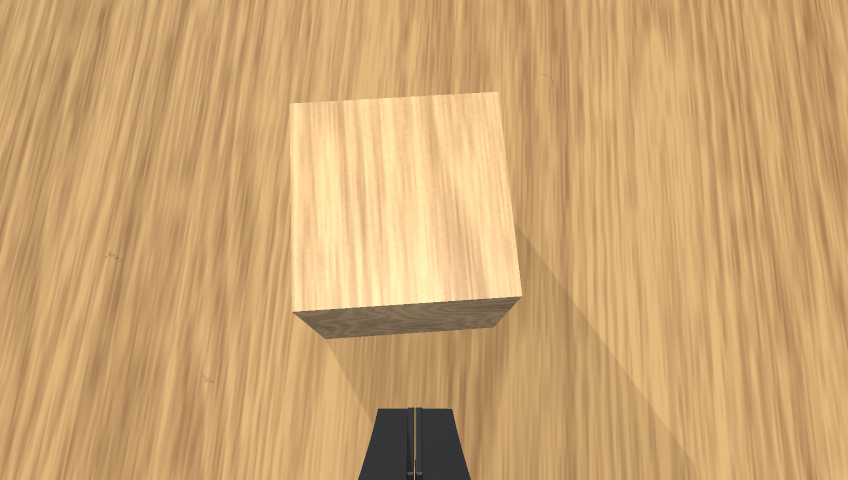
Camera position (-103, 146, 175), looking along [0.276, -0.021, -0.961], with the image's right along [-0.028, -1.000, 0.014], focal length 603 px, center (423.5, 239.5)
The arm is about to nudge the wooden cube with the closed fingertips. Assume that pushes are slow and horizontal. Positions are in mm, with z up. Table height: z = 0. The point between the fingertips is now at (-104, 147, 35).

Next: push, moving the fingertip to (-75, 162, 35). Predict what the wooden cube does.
It slides, and turns clockwise by about 10° (seen from above).

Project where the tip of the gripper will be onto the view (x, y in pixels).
(346, 292)

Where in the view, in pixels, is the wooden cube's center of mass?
(403, 228)

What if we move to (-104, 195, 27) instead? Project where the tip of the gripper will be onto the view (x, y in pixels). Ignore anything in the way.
(205, 425)
